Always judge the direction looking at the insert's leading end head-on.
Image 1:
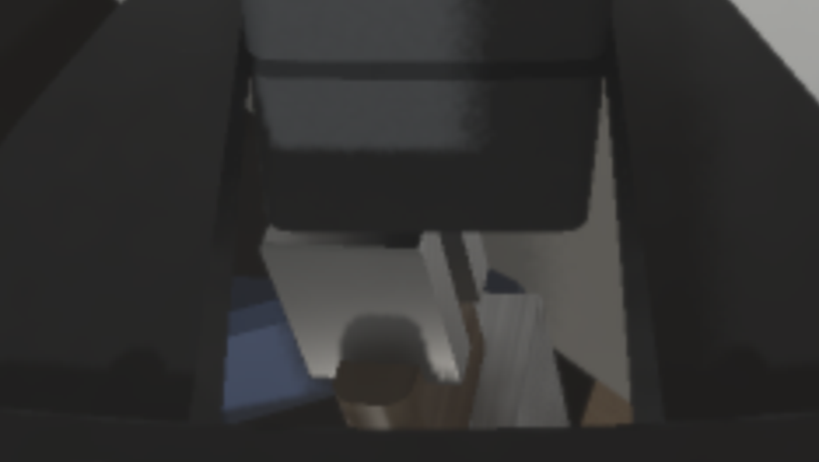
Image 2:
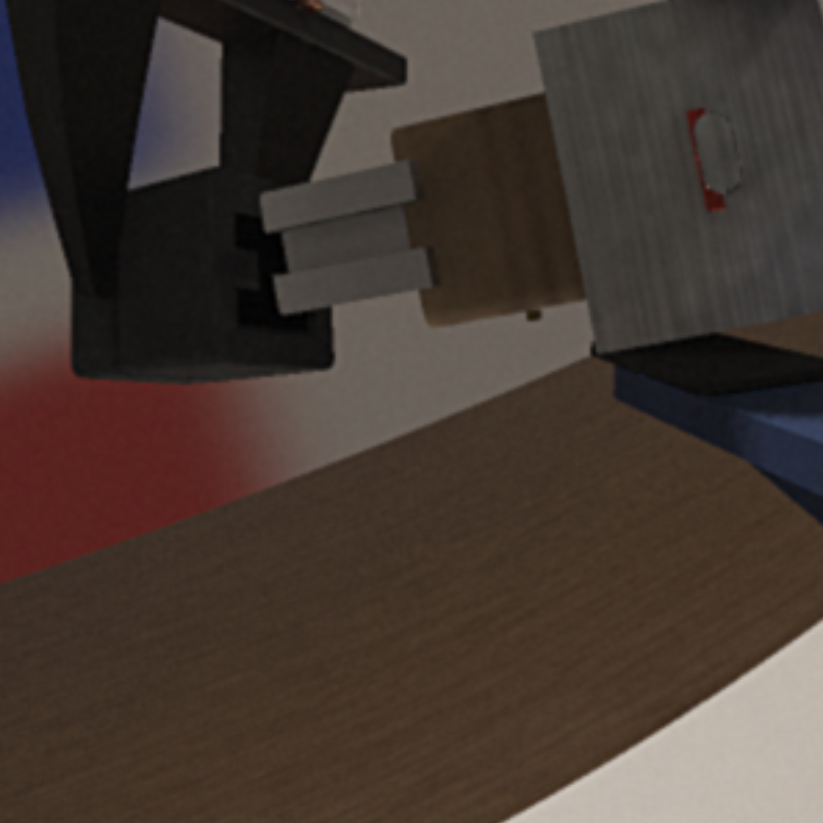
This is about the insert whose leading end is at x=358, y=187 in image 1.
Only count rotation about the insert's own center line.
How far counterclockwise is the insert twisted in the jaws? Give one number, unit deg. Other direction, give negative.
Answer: 2.6
